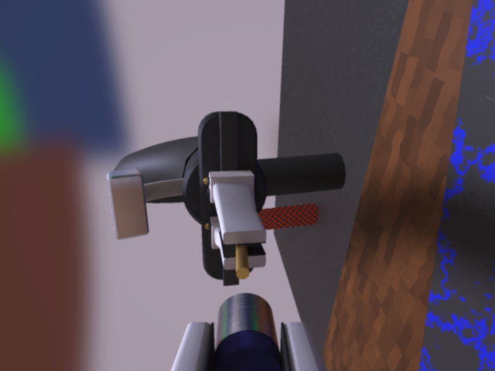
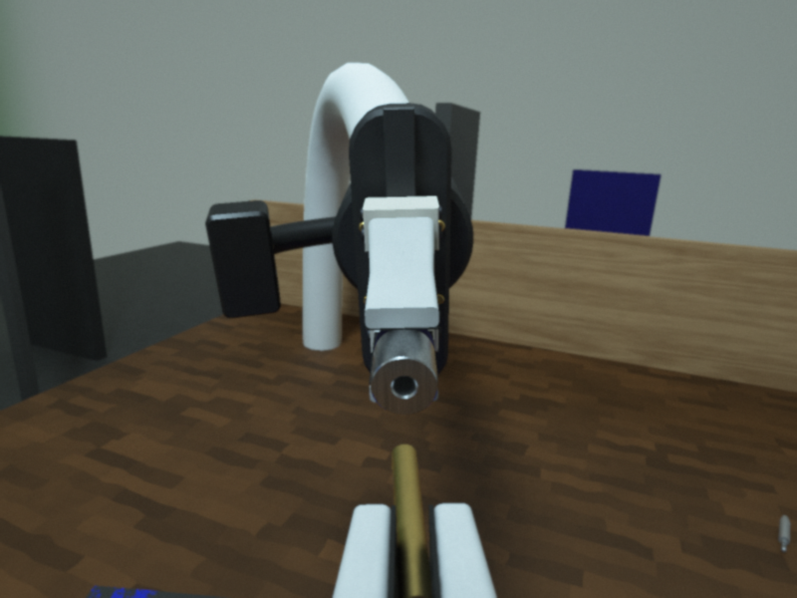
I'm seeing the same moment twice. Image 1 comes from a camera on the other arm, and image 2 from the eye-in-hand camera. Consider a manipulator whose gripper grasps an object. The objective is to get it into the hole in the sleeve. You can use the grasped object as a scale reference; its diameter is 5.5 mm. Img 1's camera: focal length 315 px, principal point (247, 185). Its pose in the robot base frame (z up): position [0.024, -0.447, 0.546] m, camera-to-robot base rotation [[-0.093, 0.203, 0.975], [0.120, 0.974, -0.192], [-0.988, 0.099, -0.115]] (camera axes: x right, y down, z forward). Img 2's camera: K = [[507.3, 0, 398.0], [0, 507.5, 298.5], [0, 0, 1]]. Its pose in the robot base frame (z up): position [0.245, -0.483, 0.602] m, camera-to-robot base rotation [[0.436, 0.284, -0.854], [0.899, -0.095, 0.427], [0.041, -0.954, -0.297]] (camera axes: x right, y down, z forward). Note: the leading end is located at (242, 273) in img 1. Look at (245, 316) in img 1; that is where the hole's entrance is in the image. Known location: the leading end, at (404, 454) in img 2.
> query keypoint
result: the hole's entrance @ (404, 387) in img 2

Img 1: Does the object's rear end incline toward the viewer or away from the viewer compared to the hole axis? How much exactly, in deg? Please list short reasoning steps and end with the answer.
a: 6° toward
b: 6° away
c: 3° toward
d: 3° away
Leading end at (242, 273)
20 mm back along its center line: (241, 253)
If it were straight, that would be at (241, 251)
The difference has a component of 2.1 px away from the viewer
At about 1.91 px/mm, that's 2.1 / 1.91 = 1.1 mm
Its rear end leans asin(1.1 / 20) = 3° that way, so its leading end points toward the viewer
Final answer: d
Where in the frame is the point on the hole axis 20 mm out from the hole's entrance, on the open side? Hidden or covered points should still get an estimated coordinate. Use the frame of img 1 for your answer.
(243, 283)
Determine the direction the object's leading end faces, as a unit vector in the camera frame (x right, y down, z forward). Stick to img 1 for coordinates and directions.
[0.04, 0.20, -0.98]
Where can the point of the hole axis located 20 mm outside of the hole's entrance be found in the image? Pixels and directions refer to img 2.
(404, 434)
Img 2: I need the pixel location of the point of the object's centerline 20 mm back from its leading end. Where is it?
(410, 527)
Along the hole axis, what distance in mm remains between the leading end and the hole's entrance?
27.1 mm
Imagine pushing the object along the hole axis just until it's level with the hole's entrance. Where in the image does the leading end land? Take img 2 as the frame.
(403, 387)
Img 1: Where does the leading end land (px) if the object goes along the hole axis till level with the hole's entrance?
(244, 316)
